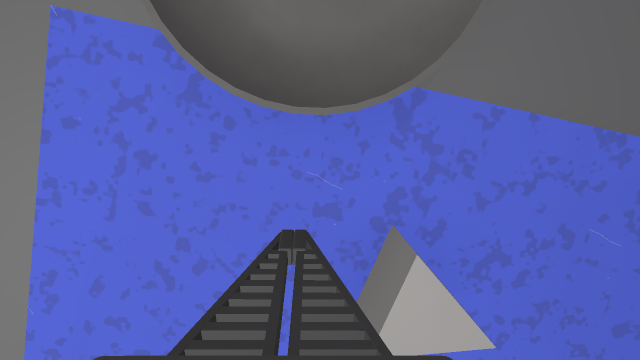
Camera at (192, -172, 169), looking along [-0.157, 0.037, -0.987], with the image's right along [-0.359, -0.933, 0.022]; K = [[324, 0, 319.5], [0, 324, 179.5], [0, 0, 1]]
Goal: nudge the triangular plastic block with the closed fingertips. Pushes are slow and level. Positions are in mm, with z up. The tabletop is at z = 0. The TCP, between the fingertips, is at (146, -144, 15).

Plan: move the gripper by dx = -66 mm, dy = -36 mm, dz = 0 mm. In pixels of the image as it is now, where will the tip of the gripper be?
(405, 324)

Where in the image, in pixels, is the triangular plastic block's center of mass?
(412, 296)

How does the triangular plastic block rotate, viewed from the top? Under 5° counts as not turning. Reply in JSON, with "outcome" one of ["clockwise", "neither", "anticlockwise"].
{"outcome": "anticlockwise"}

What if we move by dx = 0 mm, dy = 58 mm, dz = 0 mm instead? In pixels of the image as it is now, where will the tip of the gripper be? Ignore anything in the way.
(186, 278)
